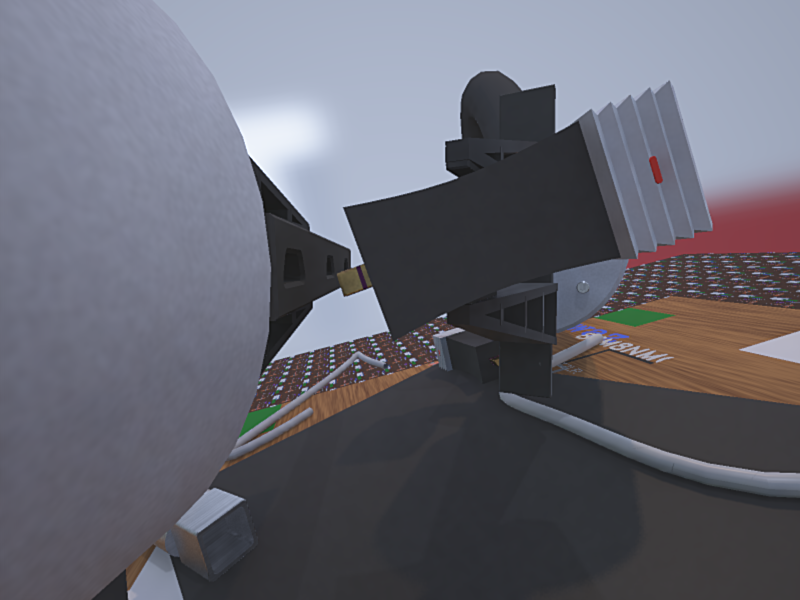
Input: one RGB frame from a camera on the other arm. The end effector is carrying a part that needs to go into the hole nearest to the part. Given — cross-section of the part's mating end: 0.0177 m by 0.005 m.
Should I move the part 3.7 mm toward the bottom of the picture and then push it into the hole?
No. That move goes the wrong way. Tilt the part's tail end 19° toward the bottom of the picture, pivoting on its tip. Move the part 3.7 mm toward the top of the picture. Then push it straight in.
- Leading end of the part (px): (343, 283)
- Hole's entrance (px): (295, 267)
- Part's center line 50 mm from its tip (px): (560, 204)
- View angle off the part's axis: 84°
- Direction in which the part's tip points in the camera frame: [-0.94, 0.35, -0.01]
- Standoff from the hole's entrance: 10.4 mm
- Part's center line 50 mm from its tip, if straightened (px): (571, 278)
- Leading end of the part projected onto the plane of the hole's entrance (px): (295, 284)
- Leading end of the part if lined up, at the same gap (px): (343, 266)
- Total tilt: 19°
